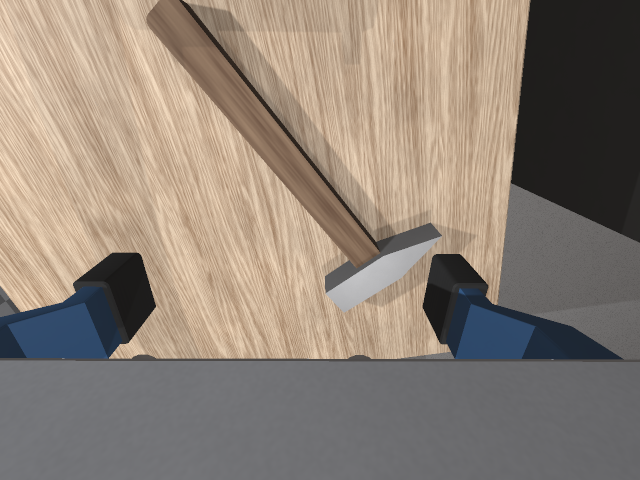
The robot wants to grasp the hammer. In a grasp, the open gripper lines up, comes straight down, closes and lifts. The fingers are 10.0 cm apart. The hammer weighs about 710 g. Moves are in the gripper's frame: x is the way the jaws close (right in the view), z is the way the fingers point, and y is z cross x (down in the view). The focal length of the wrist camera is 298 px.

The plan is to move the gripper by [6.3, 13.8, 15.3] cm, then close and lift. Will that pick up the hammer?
No.

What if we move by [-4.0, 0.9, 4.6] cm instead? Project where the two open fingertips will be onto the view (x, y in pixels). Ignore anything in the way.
[120, 244] and [315, 245]

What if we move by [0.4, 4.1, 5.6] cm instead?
[221, 285] and [390, 286]

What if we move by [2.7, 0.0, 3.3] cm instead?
[245, 240] and [461, 242]

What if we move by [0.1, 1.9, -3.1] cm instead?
[114, 395] and [454, 395]

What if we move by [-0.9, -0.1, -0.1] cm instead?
[120, 280] and [402, 281]

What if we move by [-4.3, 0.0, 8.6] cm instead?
[151, 202] and [312, 203]
